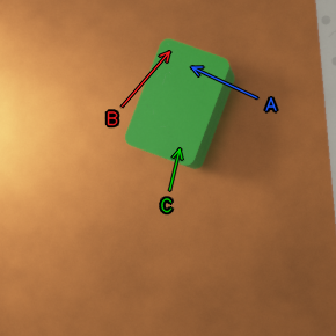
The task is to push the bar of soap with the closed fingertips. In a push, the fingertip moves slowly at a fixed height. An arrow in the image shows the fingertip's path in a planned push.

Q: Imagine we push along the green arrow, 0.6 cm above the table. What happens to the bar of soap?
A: It slides along with almost no turn.
